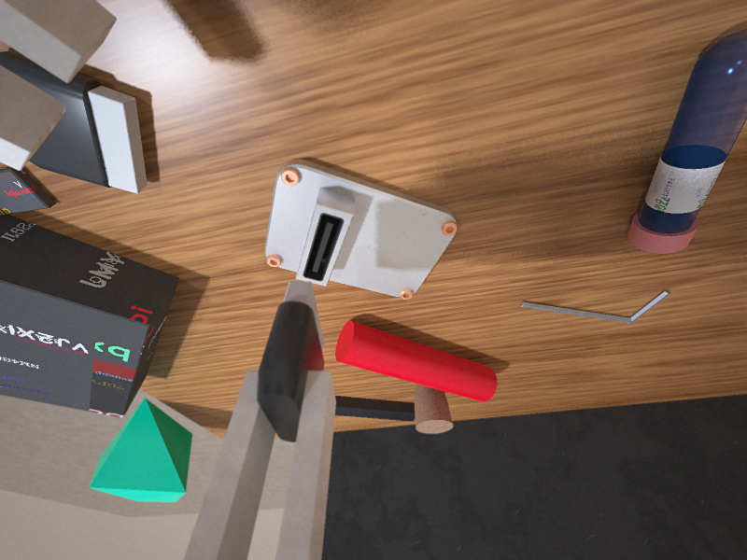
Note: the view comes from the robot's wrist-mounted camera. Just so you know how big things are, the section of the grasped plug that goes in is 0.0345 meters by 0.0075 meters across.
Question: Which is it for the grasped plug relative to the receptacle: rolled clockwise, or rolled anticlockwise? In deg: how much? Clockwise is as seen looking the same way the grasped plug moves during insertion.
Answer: 21° anticlockwise
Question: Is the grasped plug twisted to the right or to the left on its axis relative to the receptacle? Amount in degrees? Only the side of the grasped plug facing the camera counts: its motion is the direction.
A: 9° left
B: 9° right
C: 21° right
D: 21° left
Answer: D
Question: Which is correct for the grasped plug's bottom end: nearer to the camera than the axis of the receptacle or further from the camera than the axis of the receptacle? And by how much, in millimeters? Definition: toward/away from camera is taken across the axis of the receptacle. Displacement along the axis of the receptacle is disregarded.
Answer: 4.8 mm further
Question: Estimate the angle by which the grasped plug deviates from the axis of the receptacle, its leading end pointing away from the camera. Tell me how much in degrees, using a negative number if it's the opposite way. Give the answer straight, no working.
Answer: 0
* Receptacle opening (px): [321, 250]
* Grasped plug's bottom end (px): [308, 314]
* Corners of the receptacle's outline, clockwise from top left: [322, 213], [343, 219], [321, 280], [303, 276]
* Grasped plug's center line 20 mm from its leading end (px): [298, 364]
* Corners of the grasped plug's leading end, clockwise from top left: [288, 280], [311, 280], [324, 342], [305, 342]
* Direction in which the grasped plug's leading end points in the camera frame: [0.01, -0.70, 0.72]
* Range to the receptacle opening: 13.2 cm
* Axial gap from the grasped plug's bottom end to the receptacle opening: 31.0 mm
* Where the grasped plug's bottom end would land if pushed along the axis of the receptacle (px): [318, 258]
